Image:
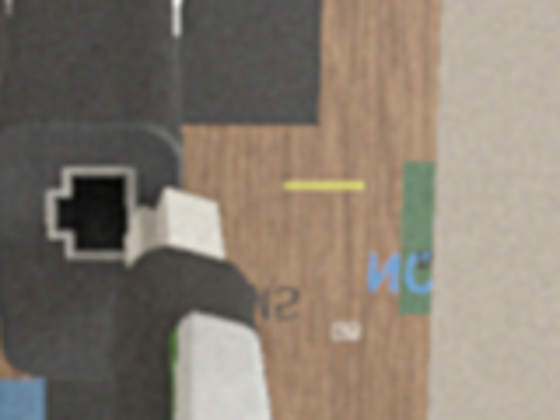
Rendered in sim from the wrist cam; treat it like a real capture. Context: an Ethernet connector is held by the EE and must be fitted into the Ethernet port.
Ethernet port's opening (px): [99, 213]
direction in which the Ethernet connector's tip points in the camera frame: [-0.04, -0.52, 0.85]
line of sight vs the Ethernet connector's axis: 31°
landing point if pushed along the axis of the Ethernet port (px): [173, 206]
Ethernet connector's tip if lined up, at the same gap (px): [99, 241]

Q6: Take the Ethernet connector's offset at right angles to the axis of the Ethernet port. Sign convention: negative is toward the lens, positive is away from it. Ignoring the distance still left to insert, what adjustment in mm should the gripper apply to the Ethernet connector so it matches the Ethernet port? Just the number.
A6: 1.1

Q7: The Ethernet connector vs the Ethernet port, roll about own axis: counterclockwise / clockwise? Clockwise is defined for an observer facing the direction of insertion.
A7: clockwise

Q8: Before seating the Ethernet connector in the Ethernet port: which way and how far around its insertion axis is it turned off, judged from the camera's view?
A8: clockwise 19°

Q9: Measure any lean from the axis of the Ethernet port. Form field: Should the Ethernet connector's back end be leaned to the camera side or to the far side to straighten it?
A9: The back end should be leaned 5° to the far side.

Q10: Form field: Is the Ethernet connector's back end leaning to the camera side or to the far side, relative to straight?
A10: The back end leans 5° to the camera side.
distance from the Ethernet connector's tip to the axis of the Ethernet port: 9.5 mm
